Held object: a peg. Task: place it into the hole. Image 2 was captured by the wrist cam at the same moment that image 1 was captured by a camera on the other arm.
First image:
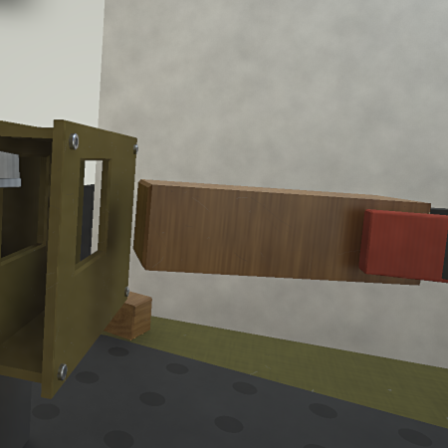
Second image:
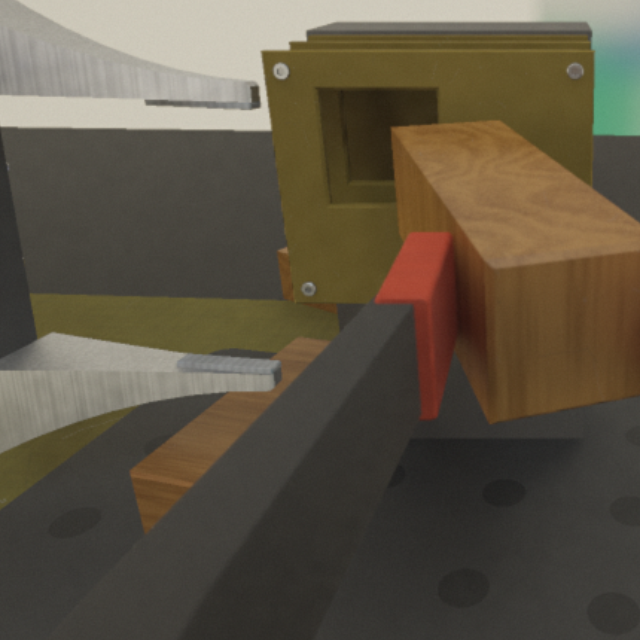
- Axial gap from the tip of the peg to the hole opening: 11.6 mm

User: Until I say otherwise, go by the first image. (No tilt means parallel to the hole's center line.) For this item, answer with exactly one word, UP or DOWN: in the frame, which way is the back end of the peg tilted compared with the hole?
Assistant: UP
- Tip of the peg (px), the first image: (139, 220)

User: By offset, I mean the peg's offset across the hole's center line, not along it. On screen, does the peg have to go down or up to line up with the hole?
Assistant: Up

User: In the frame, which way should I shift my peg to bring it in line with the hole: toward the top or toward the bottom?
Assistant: top
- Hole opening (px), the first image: (95, 211)

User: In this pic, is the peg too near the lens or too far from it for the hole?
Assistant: Too far

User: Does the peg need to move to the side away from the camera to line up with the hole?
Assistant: No
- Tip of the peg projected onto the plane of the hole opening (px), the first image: (110, 218)
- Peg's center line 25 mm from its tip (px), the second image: (468, 201)

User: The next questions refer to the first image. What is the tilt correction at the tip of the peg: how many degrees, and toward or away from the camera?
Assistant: 18.9° away from the camera
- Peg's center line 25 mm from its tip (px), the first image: (205, 224)
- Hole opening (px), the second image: (381, 149)
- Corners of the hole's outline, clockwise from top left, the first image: (81, 161), (111, 161), (105, 251), (75, 272)
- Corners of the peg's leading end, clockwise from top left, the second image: (395, 130), (493, 123), (496, 217), (402, 227)
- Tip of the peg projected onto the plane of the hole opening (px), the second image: (452, 165)
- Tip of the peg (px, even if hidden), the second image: (447, 175)
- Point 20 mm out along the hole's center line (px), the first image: (153, 216)
